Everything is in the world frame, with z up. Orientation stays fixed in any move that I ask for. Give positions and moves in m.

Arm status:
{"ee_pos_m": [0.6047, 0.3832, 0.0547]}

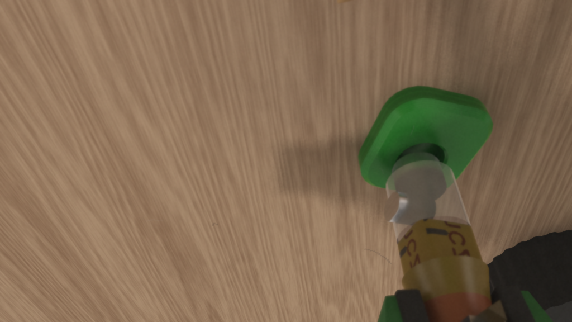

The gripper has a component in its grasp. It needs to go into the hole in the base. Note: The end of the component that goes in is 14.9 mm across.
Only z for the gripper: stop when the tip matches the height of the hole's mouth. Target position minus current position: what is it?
[0.0000, 0.0000, -0.0012]
